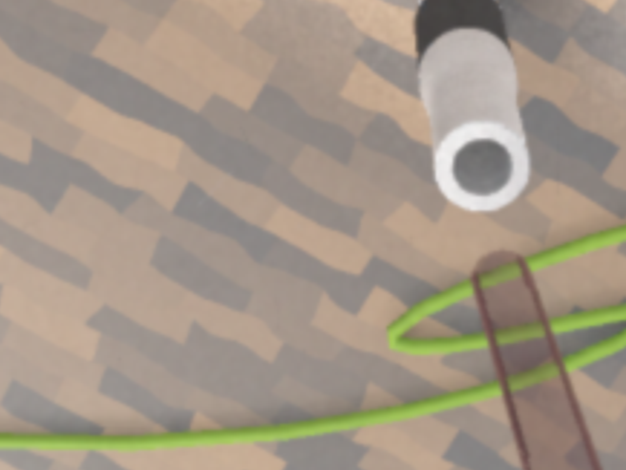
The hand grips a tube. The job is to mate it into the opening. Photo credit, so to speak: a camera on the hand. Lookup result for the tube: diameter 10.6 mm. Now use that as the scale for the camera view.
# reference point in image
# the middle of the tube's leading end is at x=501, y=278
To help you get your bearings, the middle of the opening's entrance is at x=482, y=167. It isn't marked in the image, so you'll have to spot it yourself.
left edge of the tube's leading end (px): x=471, y=284
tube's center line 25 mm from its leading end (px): x=521, y=341
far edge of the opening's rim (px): x=487, y=195
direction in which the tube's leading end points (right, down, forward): [-0.11, -0.48, 0.87]
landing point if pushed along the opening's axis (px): x=491, y=221
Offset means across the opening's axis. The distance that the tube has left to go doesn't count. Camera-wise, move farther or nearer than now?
Nearer
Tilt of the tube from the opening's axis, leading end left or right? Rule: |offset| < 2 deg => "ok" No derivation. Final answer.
left
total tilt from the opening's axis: 3.5 deg
